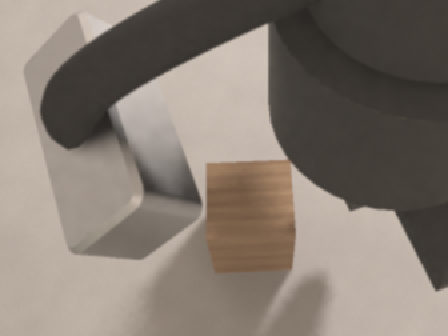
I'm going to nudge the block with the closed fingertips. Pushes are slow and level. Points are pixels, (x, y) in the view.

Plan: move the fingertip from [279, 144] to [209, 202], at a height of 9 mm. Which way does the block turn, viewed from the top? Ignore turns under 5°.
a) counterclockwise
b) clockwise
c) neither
a
